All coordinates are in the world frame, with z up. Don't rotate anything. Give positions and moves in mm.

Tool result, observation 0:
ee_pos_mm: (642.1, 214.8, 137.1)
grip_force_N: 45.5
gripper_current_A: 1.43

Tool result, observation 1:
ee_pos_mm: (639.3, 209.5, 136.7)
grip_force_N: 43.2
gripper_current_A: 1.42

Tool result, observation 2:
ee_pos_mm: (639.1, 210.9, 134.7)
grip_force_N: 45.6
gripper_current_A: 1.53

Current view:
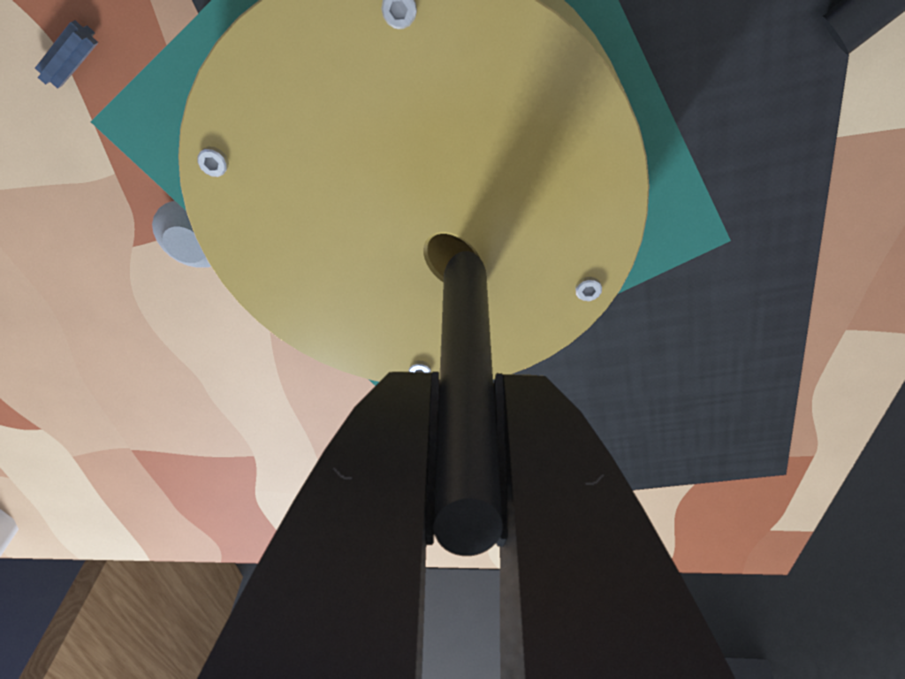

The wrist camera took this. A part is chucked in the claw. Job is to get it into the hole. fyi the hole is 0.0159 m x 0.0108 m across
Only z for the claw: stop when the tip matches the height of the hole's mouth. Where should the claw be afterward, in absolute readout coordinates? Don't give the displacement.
(639.1, 210.9, 133.0)
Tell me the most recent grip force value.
45.6 N
